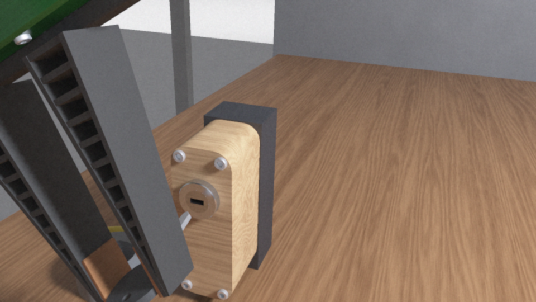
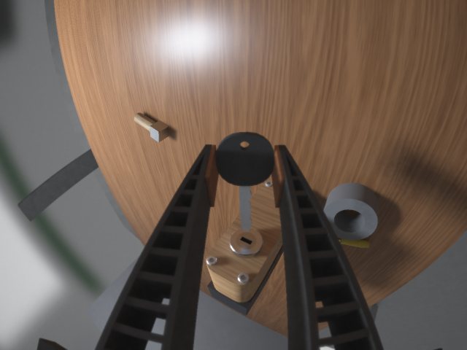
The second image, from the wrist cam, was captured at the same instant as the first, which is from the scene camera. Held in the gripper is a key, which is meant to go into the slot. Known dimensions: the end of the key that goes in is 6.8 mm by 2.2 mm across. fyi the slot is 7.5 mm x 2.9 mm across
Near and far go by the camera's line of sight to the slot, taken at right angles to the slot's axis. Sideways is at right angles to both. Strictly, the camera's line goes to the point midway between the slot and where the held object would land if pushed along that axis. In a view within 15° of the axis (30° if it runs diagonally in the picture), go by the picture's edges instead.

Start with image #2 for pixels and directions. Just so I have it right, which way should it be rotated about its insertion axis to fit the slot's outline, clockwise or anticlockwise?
Clockwise
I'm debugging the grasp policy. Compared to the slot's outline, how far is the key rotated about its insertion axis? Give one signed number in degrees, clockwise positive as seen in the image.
-29°
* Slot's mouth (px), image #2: (246, 240)
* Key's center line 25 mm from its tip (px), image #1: (163, 248)
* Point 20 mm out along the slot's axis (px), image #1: (177, 223)
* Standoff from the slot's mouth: 11 mm
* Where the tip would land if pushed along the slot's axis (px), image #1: (197, 202)
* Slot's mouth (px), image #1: (197, 201)
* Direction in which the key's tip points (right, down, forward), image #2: [0.06, 0.84, 0.54]
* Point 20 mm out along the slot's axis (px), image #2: (246, 221)
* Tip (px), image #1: (187, 213)
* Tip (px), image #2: (246, 230)
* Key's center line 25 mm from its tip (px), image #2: (246, 197)
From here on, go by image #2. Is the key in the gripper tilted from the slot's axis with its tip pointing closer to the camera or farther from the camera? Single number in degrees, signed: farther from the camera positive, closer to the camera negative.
-6
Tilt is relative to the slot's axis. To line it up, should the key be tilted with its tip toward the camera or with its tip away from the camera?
Tilt it 6° with its tip away from the camera.
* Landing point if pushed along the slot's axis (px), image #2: (246, 239)
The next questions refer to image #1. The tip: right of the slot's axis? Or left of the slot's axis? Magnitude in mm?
0 mm
